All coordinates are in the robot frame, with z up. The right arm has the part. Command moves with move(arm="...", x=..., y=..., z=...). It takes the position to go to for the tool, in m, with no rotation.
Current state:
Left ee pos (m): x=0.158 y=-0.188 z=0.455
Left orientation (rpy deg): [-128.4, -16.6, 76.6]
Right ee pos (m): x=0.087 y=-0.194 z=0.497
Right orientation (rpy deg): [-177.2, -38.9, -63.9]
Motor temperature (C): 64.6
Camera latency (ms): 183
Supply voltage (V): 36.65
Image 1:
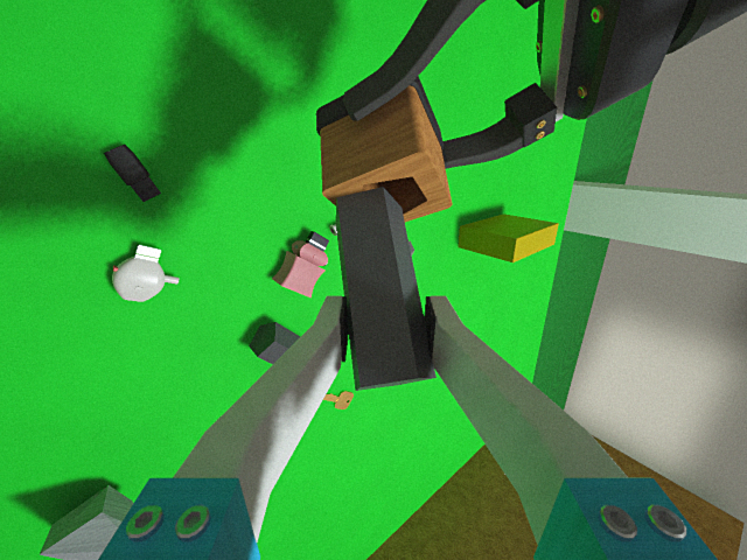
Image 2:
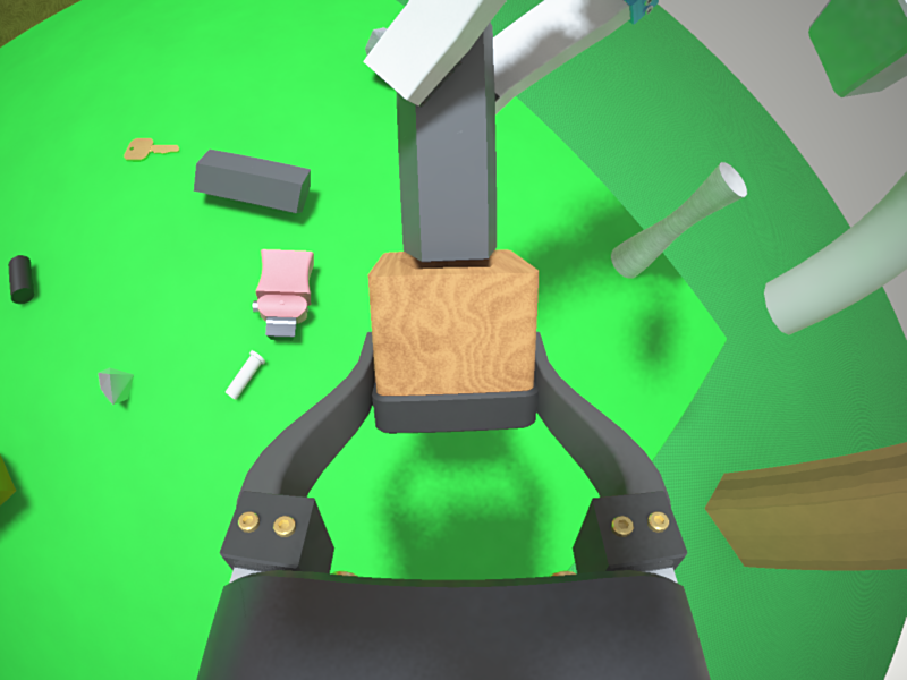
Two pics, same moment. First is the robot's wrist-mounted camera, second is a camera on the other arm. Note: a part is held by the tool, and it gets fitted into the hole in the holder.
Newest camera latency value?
183 ms

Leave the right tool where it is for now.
move(arm="right", x=0.087, y=-0.194, z=0.497)
